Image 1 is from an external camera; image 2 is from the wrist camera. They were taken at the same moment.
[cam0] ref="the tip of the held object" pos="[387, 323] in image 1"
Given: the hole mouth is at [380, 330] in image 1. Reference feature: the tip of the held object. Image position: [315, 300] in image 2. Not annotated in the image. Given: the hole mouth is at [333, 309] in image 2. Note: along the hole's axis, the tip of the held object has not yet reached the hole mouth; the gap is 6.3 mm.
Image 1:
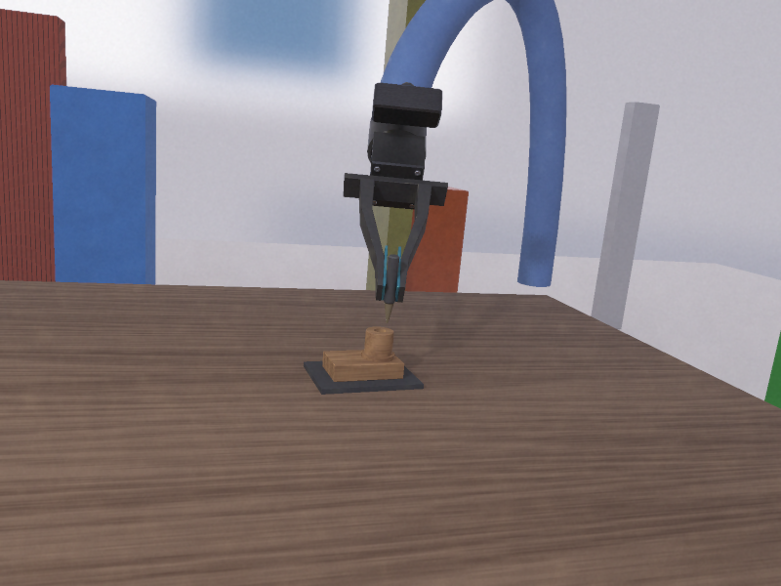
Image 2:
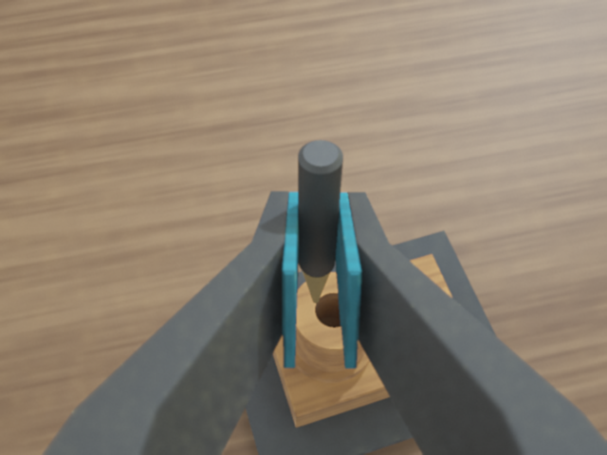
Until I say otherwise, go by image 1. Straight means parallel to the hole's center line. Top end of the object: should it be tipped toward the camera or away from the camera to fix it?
away

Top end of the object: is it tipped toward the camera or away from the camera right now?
toward

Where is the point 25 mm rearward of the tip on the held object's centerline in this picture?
[390, 292]

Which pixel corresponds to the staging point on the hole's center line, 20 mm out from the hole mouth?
[382, 305]

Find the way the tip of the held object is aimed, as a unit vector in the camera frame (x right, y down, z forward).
[-0.10, 0.94, 0.33]

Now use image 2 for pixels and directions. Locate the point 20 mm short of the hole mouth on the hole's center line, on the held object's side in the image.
[337, 276]

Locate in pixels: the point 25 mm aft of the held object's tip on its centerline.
[317, 243]

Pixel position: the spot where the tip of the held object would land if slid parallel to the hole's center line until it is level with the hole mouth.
[314, 310]

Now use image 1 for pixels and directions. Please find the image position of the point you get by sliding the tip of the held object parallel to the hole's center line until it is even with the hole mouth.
[386, 331]

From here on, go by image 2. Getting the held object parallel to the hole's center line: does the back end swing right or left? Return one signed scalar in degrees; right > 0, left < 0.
+1

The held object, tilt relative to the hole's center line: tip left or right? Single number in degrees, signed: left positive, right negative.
-1

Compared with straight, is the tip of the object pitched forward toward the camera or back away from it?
The tip is pitched forward toward the camera.
